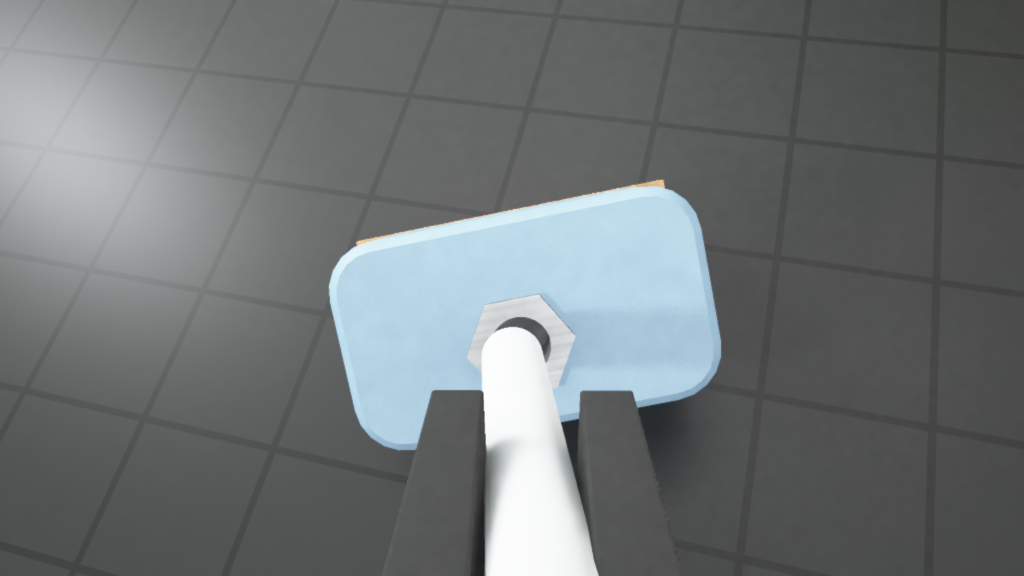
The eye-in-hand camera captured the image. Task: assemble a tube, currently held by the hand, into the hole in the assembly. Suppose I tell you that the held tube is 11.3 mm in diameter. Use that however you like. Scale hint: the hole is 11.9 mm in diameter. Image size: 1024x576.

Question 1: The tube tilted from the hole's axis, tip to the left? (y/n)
Yes
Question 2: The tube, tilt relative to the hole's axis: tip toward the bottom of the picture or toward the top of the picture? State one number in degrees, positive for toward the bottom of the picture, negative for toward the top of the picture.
-6.5
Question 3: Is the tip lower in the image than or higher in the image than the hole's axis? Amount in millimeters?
0 mm
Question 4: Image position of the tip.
(512, 356)
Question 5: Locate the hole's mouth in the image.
(520, 346)
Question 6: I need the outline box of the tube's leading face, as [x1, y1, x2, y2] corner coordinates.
[482, 327, 542, 385]
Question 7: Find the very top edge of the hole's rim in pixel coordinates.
(520, 316)
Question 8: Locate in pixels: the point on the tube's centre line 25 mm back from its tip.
(519, 406)
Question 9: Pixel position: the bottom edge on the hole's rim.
(520, 376)
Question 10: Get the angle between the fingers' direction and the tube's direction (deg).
19.6
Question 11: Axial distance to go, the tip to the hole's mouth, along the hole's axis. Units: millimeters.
Unclear when looking along the axis: about 5 to 22 mm. A look from the side would settle it.
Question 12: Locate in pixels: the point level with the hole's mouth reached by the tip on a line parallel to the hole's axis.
(513, 347)
